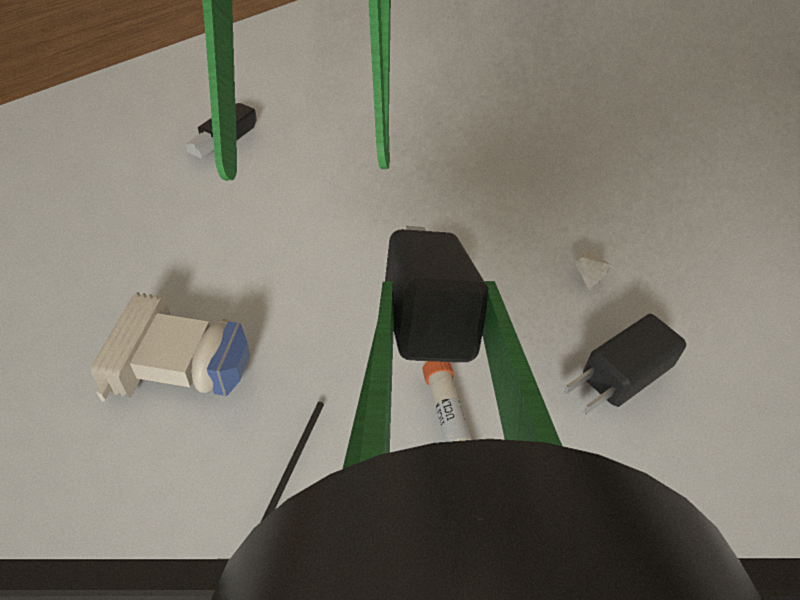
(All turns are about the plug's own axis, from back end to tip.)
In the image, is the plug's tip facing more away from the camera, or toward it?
away
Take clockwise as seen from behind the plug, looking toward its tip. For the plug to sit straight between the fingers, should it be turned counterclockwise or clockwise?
counterclockwise
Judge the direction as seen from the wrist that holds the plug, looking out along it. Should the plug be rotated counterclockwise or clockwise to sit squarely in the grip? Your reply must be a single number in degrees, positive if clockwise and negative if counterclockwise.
-7
